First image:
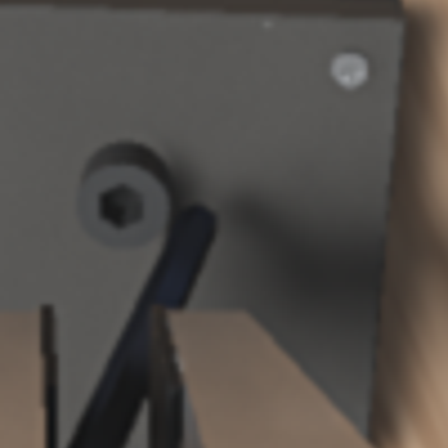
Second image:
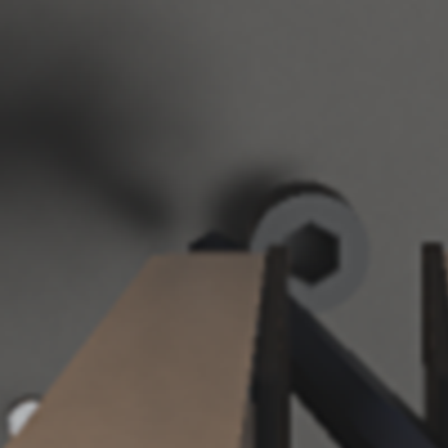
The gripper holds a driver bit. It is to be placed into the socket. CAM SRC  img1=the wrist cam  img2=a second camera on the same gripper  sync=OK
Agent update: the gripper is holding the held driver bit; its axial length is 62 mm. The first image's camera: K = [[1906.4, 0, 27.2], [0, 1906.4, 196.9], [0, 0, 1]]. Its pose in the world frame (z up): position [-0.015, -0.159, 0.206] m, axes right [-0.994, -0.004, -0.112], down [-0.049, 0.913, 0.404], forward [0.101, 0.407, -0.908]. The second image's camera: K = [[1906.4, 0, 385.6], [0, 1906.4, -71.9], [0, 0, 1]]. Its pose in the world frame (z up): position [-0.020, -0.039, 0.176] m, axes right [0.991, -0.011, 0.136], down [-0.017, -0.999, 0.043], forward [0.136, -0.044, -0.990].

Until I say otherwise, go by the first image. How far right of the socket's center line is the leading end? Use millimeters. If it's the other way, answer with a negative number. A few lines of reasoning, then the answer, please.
Leading end at (199,221), socket at (122,207)
Gap along the axis ≈ 1.6 mm
Pushed straight in, it lands at (199,215)
Its miss has a component of 77.6 px right
Scale that way ≈ 9.25 px/mm
Offset = 77.6 / 9.25 = 8.4 mm
Answer: +8.4
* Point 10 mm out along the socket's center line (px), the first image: (115,247)
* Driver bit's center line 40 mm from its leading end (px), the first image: (117,401)
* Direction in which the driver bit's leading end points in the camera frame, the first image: [0.26, -0.39, 0.88]
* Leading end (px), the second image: (211,257)
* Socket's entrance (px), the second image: (310,254)
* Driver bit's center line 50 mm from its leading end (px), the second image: (382,436)
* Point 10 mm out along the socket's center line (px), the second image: (322,281)
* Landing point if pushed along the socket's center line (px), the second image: (210,253)
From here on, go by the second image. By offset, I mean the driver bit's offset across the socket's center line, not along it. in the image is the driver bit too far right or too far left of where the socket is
too far left
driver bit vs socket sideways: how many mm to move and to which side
8.4 mm, right
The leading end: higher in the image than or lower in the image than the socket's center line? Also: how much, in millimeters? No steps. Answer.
Higher, 0.4 mm
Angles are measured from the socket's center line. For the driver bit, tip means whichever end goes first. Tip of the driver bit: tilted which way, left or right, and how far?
9° to the left
